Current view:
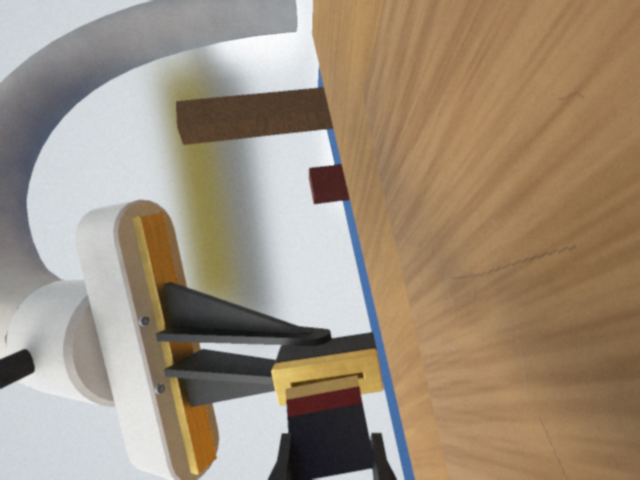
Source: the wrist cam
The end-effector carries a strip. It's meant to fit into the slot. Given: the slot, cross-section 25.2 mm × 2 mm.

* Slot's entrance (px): [327, 380]
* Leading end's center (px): [321, 382]
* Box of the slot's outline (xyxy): [290, 372, 364, 388]
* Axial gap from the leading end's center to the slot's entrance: 7 mm
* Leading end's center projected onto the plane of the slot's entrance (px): [322, 373]
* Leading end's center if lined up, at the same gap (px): [326, 390]

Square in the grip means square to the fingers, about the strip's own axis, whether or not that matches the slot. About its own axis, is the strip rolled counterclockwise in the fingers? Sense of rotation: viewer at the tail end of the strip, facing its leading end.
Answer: Yes

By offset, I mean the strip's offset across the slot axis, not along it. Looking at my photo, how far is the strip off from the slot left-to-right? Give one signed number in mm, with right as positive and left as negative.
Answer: -2 mm

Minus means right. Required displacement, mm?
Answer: -2 mm

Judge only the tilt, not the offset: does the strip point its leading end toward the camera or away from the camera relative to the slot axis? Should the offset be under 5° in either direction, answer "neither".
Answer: Toward

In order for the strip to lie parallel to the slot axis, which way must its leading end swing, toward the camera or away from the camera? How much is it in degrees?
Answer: Away, 31°

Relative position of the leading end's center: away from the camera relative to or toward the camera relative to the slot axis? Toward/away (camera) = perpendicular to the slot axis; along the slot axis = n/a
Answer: Toward

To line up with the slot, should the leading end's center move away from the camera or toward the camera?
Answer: Away

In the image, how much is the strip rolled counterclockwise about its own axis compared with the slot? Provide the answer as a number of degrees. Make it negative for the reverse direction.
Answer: 0
